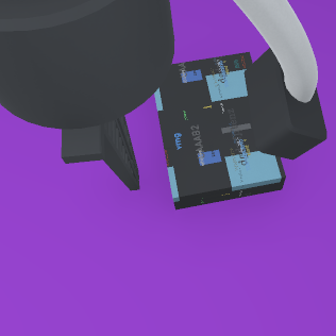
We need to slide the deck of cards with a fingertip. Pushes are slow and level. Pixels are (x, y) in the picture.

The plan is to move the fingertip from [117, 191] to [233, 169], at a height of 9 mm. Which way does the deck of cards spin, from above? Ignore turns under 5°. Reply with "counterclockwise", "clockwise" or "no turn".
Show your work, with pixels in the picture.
In the picture, it goes mostly right.
The center of mass is at [214, 127].
The push's line passes below the center of mass.
Pushing right, below the center of mass, turns it counterclockwise.
Answer: counterclockwise
